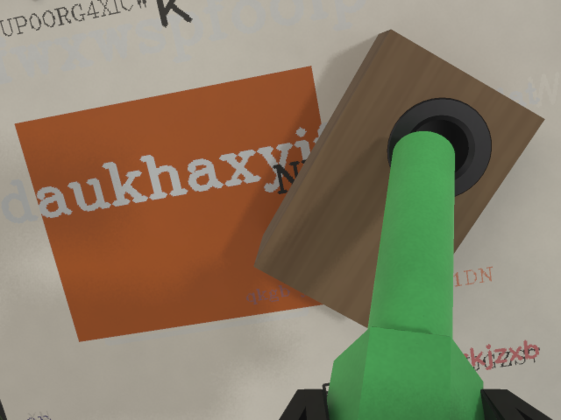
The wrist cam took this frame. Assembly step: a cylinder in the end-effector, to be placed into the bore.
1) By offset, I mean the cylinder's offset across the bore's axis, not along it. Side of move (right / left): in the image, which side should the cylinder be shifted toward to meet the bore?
Right
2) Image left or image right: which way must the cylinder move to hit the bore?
Image right
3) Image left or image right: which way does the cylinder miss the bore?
Image left
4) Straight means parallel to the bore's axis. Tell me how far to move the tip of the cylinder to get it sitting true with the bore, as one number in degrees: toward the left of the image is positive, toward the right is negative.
10°
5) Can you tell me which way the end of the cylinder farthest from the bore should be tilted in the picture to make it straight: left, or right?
Right
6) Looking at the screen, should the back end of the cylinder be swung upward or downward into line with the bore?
upward
